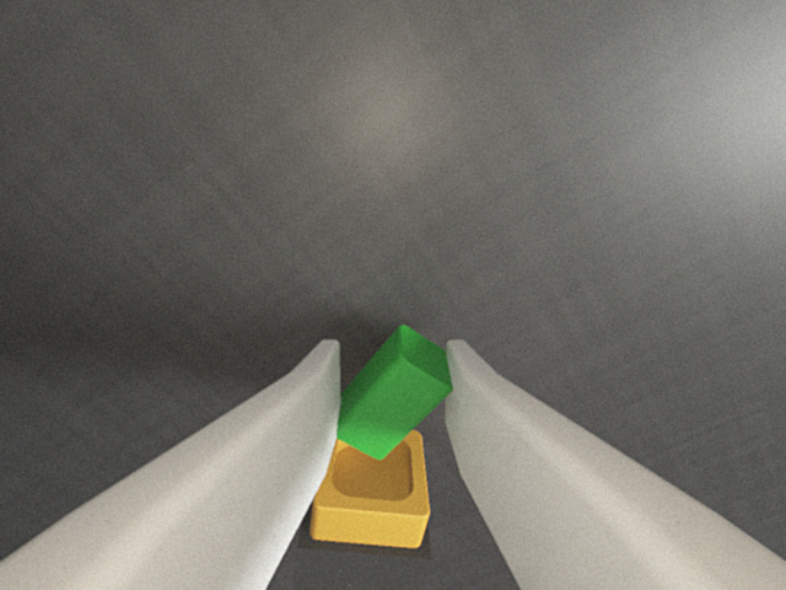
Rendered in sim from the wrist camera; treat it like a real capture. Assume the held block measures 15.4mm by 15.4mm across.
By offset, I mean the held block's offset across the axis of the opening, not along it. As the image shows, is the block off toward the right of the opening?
No

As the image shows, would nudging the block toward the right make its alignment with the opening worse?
No

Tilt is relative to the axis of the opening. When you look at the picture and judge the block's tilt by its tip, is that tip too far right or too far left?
The tip is too far left.
